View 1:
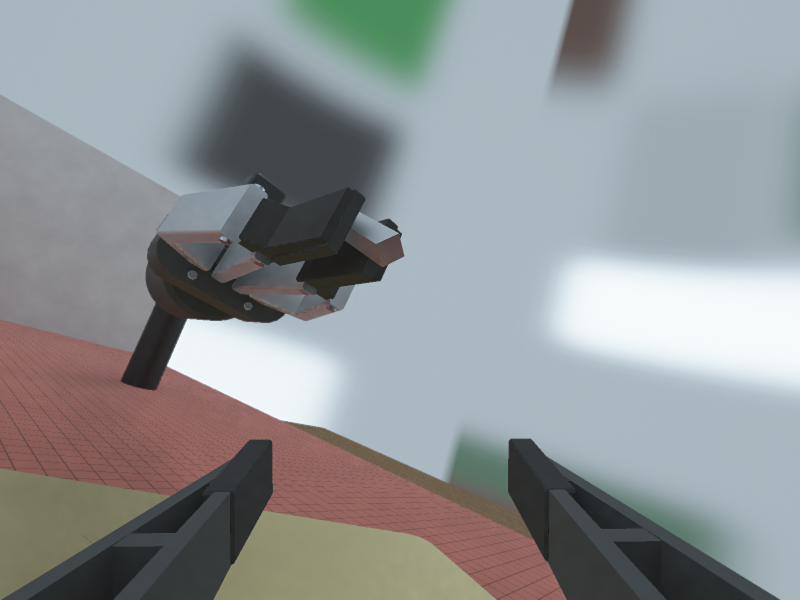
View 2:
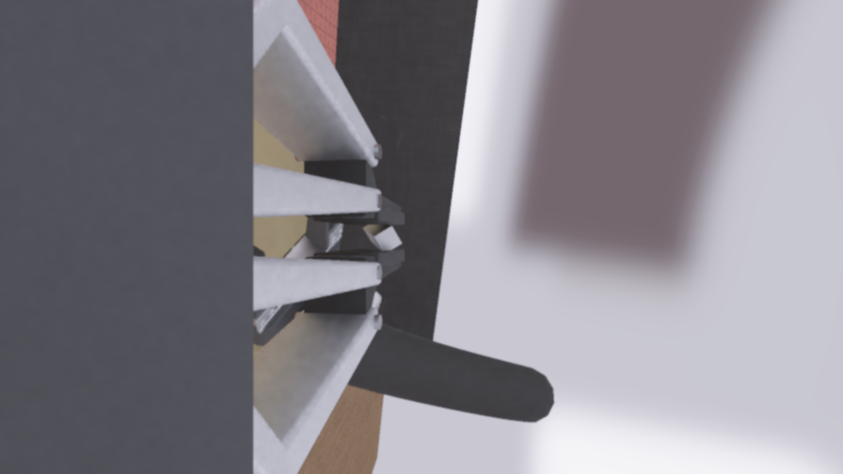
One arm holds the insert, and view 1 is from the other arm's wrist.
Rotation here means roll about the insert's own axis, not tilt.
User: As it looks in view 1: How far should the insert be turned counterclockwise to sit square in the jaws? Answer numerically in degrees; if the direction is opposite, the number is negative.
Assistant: 32
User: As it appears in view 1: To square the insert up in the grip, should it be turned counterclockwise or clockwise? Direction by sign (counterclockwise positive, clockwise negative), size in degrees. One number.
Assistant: 32
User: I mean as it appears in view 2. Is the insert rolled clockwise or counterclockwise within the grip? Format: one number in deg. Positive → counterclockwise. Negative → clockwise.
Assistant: 32
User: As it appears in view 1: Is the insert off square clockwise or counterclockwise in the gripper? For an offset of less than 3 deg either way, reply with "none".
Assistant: Clockwise
